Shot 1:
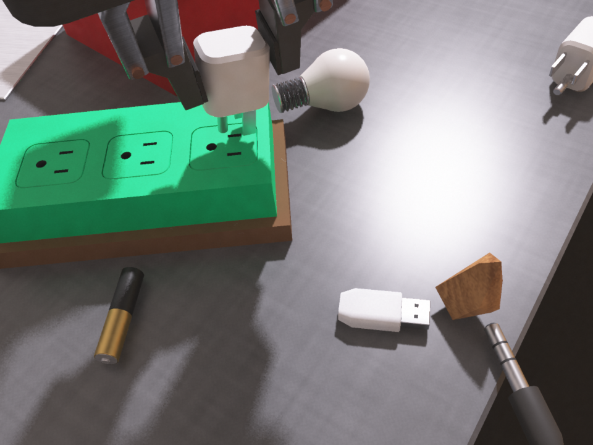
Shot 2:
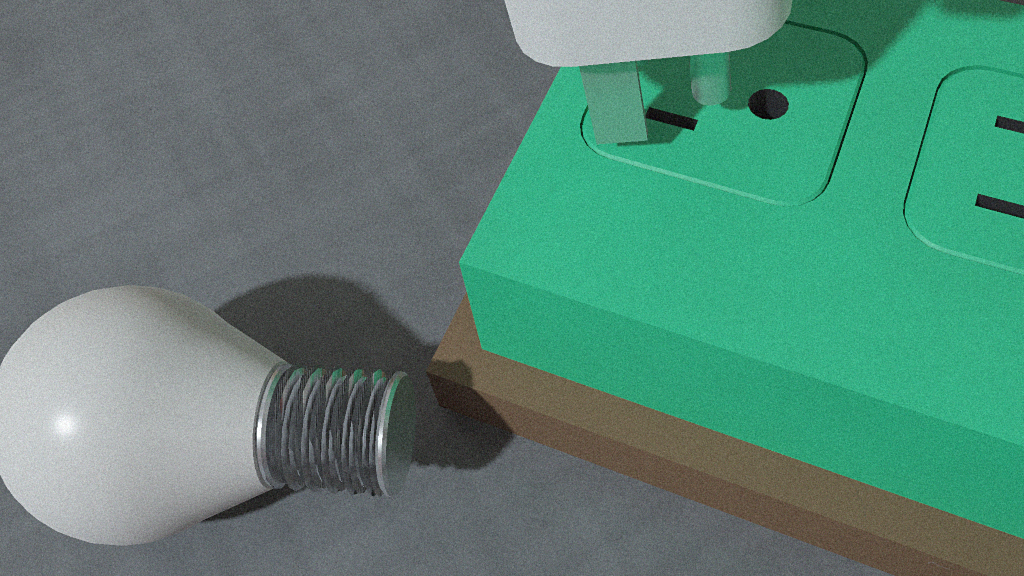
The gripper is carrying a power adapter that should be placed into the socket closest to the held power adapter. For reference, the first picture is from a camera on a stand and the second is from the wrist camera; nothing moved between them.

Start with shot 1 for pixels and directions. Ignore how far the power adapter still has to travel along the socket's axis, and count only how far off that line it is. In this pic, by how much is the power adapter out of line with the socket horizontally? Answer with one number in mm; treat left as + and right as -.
-7.1 mm

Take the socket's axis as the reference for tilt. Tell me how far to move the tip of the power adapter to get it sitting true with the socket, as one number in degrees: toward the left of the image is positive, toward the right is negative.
-8°

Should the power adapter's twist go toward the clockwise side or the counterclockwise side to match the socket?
clockwise

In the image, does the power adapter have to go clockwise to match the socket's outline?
Yes.

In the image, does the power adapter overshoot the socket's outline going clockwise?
No.

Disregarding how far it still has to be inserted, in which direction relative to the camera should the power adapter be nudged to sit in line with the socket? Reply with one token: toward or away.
toward

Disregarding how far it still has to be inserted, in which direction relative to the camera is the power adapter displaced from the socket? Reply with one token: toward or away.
away

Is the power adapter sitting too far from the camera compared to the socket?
Yes
